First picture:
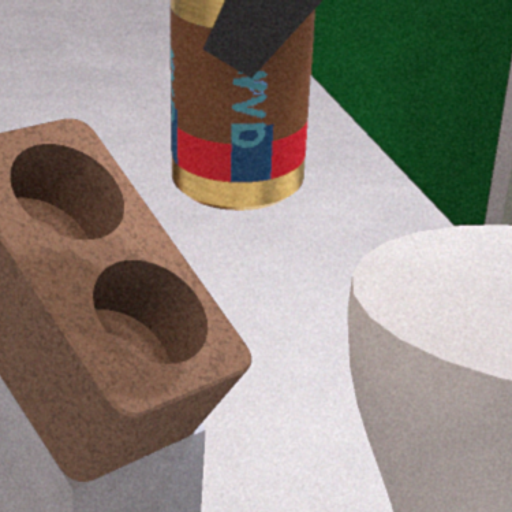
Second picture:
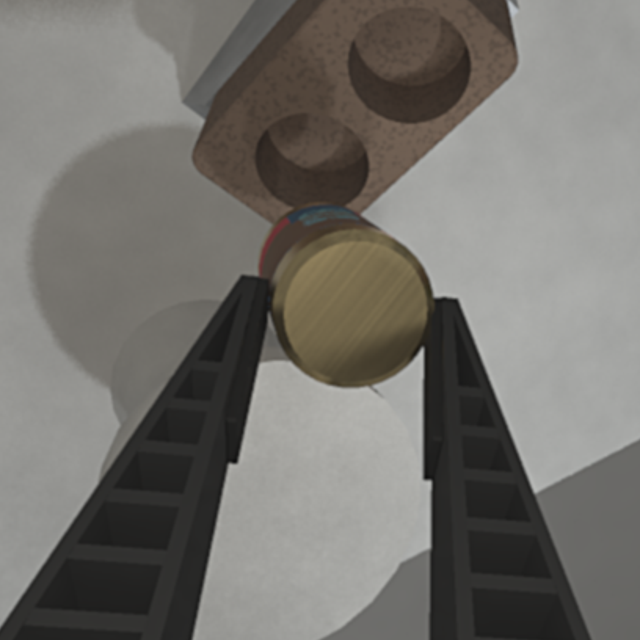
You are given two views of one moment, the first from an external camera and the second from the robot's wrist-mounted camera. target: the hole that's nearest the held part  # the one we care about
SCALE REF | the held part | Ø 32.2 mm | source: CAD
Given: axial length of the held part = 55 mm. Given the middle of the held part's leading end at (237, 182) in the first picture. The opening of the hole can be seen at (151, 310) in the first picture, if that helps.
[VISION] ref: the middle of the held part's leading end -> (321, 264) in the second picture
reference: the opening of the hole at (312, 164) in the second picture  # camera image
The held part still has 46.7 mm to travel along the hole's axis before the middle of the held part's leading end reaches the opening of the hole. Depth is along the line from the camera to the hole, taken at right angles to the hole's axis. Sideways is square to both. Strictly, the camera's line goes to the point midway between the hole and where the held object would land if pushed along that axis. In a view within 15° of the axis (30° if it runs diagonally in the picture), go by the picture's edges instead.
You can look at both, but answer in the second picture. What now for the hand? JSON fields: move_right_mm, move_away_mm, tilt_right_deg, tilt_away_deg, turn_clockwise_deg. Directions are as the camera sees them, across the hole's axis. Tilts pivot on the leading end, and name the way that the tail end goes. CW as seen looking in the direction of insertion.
{"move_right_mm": -7.0, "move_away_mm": 0.5, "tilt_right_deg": -8, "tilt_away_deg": 30, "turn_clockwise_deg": 0}
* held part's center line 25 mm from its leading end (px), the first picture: (240, 84)
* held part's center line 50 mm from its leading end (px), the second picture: (353, 307)
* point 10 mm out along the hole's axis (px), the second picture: (308, 183)
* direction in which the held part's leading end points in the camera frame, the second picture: [-0.26, -0.23, 0.94]
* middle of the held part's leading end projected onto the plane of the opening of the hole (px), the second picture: (336, 168)
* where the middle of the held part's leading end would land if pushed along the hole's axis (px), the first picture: (159, 293)
